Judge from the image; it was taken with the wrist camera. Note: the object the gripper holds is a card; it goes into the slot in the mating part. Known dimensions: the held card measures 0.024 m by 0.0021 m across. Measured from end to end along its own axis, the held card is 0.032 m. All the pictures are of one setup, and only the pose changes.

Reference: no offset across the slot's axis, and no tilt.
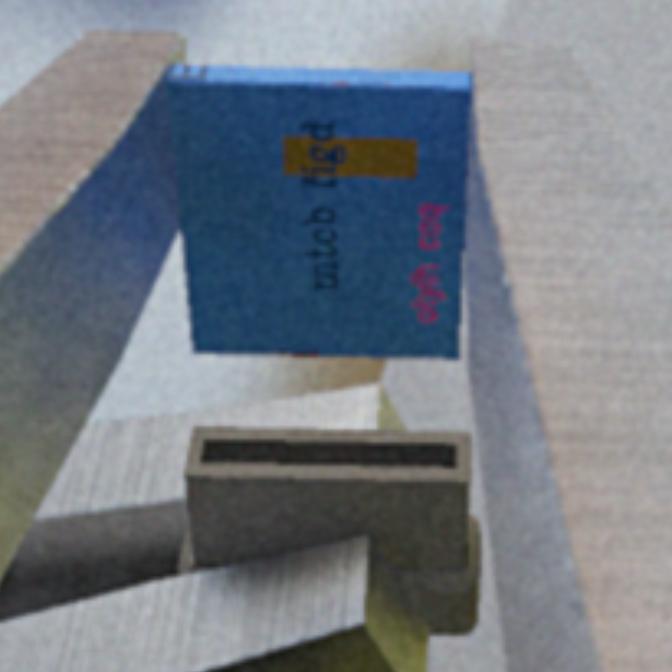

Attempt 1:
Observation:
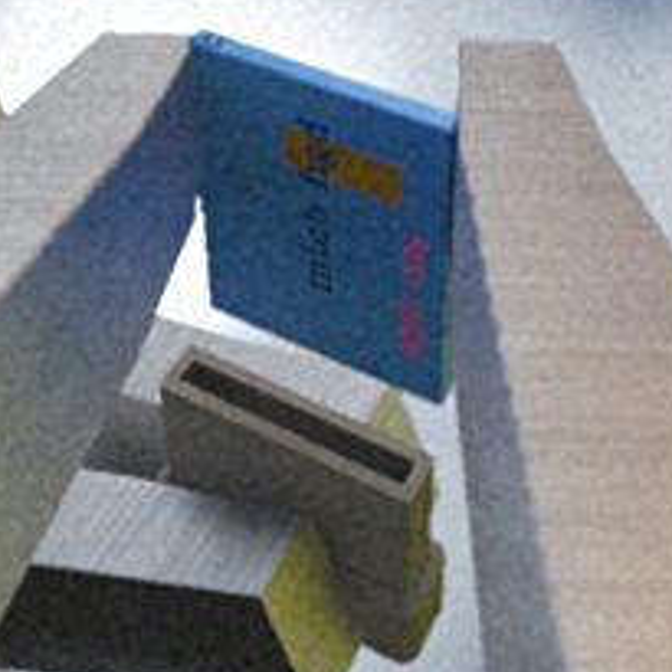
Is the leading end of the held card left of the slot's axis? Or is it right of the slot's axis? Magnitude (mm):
3.1 mm right
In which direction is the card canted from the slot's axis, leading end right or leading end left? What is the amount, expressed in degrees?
0 degrees
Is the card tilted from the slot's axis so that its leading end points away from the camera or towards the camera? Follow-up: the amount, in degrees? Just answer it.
0 degrees
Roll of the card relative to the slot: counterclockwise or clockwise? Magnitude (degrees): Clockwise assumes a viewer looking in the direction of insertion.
0 degrees
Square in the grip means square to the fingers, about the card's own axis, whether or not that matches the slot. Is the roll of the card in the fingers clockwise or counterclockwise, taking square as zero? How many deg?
25 degrees clockwise
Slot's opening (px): (294, 419)
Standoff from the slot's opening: 9.6 mm

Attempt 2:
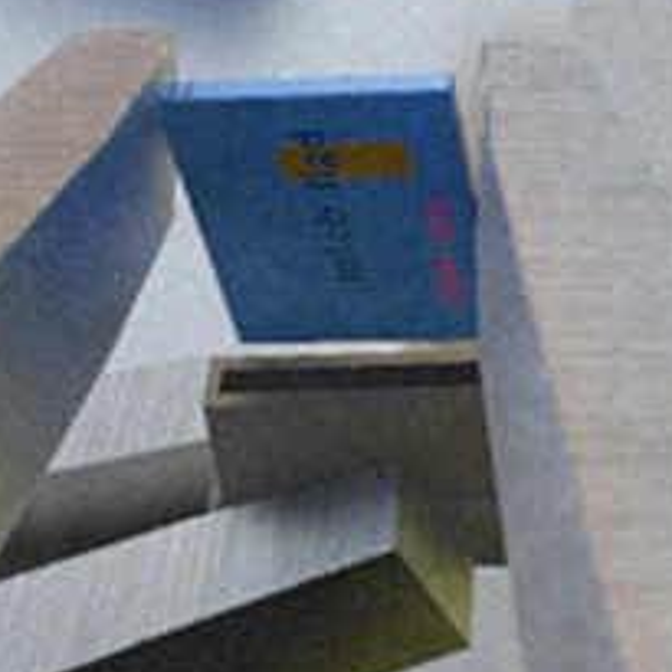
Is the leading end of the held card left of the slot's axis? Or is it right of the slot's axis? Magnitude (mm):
1.9 mm right
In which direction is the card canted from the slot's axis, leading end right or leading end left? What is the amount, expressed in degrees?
5 degrees right
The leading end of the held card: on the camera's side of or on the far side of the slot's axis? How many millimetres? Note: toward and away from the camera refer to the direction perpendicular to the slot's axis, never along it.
1.7 mm to the far side
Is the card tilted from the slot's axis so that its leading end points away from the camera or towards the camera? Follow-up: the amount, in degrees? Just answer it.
4 degrees away
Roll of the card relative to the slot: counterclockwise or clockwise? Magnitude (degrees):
5 degrees clockwise
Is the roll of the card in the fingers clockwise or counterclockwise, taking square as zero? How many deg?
4 degrees clockwise
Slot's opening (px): (353, 376)
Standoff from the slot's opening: 3.2 mm

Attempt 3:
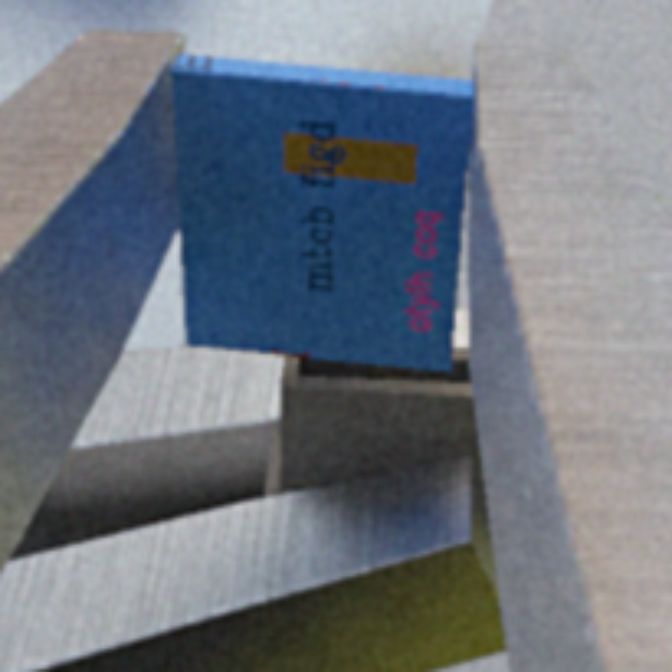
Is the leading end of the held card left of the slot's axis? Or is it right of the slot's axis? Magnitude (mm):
10.1 mm left
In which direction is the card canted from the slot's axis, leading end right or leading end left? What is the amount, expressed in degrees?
0 degrees
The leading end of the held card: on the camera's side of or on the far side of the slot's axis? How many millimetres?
0.5 mm to the camera's side
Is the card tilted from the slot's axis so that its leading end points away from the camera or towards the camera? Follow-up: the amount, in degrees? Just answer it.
0 degrees
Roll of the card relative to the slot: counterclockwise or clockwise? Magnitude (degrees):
4 degrees clockwise
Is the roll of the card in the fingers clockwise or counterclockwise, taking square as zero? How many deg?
4 degrees clockwise
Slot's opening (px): (430, 369)
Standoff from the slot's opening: 2.9 mm

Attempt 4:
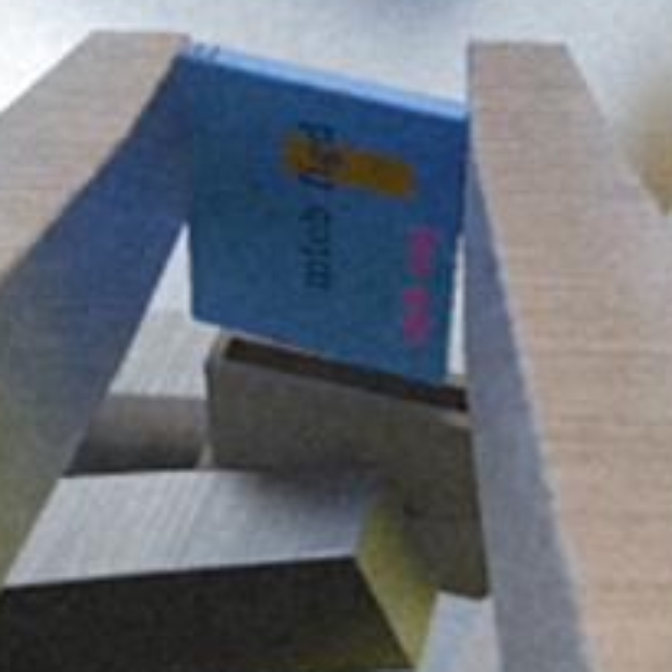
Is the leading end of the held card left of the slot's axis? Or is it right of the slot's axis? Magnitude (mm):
2.9 mm left
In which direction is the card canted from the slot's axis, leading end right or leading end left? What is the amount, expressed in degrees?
2 degrees left
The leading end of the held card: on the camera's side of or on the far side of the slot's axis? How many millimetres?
1.0 mm to the far side
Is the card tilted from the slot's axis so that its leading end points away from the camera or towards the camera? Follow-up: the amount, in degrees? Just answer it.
2 degrees away
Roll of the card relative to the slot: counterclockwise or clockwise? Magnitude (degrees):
1 degree clockwise
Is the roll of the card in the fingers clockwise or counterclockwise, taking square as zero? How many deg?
14 degrees clockwise
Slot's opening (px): (351, 375)
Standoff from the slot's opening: 3.2 mm
